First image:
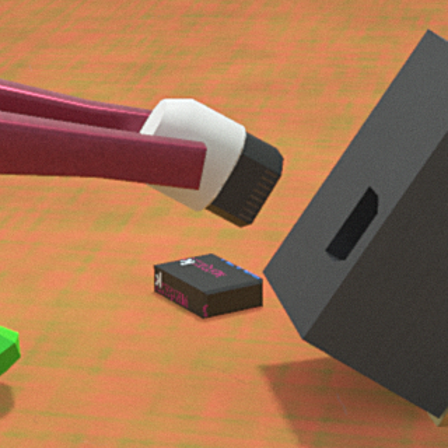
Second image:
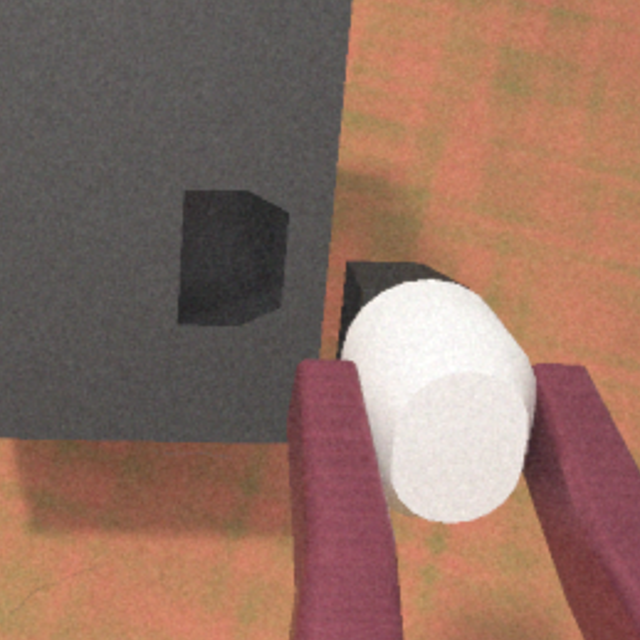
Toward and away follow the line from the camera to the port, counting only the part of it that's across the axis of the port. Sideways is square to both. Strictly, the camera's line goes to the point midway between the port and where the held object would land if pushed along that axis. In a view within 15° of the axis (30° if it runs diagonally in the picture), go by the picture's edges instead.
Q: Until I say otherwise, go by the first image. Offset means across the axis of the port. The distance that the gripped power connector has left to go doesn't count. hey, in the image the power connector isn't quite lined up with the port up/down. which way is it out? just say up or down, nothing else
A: down

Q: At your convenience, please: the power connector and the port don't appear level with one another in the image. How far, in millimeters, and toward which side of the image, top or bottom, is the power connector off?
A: Toward the bottom, 3.9 mm

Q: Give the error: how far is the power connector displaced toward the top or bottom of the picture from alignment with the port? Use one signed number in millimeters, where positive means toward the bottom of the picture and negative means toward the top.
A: +3.9 mm

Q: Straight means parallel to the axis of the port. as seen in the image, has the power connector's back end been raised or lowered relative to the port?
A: it's been lowered.

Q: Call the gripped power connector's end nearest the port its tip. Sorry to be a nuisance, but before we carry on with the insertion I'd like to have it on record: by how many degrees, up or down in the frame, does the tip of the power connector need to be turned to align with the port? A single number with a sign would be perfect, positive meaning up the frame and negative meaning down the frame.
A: -2.3°

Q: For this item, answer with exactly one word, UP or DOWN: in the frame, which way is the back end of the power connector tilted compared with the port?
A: DOWN

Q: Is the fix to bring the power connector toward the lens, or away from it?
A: Away from the lens, 16.2 mm.

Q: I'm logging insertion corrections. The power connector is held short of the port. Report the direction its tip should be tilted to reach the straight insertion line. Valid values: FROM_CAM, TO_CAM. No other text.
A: FROM_CAM
